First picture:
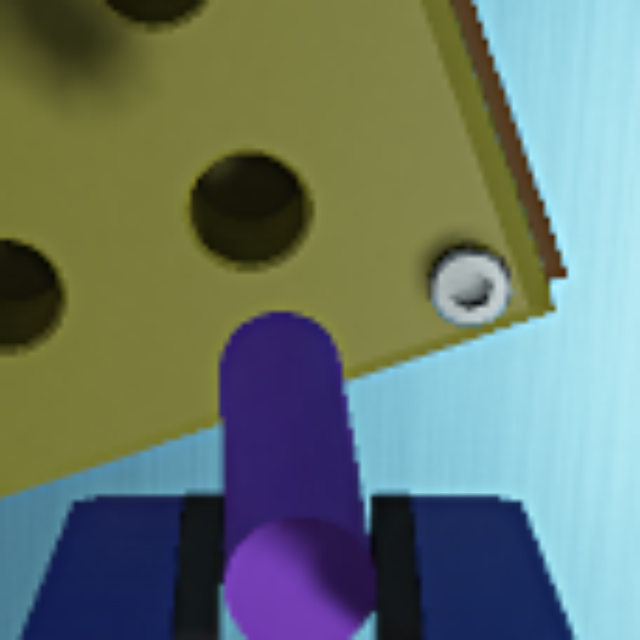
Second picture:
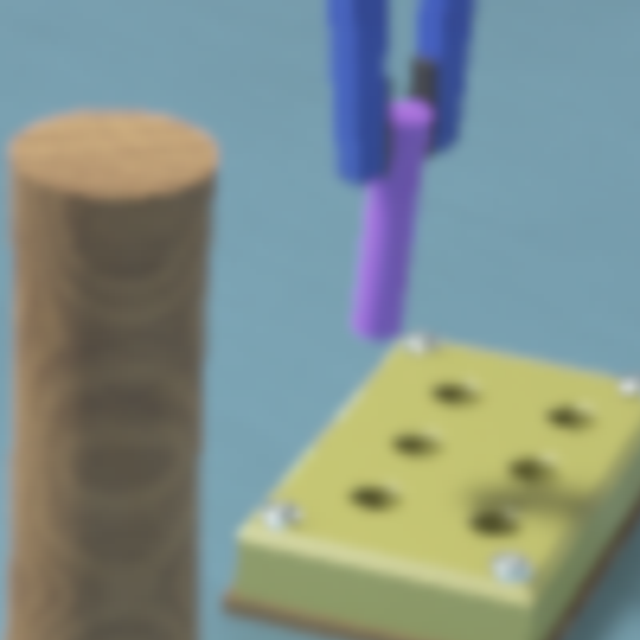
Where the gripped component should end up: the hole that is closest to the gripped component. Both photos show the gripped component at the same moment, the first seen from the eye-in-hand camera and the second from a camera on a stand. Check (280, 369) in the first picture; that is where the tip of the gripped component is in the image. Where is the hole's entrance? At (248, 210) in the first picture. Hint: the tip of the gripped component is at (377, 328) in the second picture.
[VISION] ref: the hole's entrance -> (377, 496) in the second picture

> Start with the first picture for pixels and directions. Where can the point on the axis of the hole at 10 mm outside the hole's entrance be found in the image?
(247, 255)
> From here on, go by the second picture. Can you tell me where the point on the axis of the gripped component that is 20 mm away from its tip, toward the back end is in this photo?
(391, 217)
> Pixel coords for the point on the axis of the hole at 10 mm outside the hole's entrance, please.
(380, 442)
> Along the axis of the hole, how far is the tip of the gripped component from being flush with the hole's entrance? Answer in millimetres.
31.1 mm
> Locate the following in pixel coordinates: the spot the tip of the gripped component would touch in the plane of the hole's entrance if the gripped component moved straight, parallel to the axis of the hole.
(366, 500)
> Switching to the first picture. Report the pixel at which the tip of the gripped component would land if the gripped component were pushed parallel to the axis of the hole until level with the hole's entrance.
(278, 215)
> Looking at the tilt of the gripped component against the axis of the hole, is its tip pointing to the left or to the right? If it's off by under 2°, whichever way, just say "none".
none
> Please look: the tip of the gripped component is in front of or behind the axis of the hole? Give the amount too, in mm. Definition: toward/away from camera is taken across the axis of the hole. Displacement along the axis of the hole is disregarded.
Behind, 0.4 mm
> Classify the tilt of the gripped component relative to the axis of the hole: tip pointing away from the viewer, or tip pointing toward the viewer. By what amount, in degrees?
Away, 5°
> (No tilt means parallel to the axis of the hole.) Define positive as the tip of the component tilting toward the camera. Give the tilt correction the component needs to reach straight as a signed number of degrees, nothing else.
5
